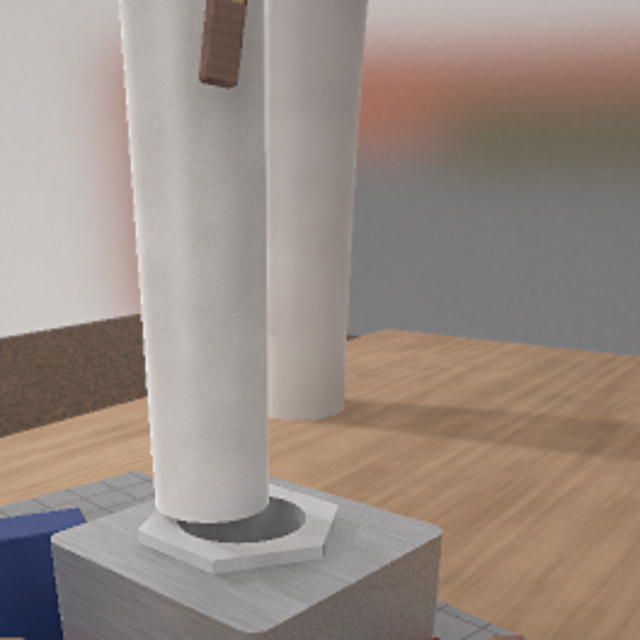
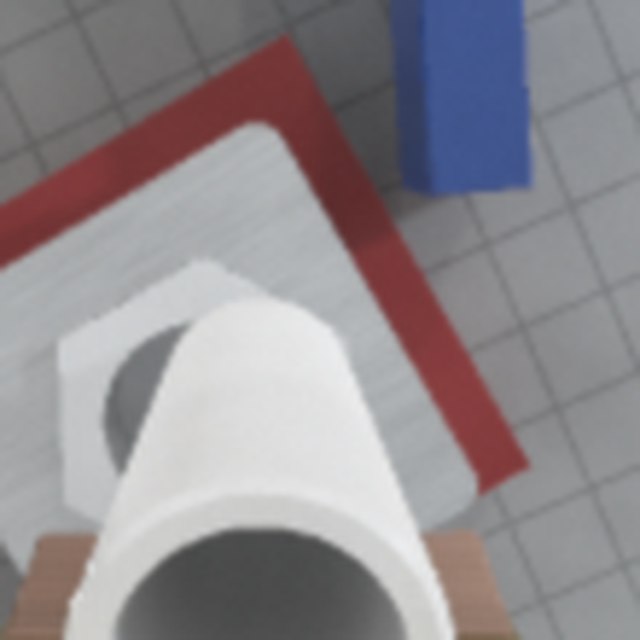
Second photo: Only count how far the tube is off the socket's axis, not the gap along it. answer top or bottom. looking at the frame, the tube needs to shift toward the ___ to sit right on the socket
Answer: bottom
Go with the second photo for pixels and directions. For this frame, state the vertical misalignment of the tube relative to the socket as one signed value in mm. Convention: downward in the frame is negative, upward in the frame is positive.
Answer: +5.6 mm
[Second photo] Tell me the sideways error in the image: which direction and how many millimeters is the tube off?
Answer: Right, 9.1 mm
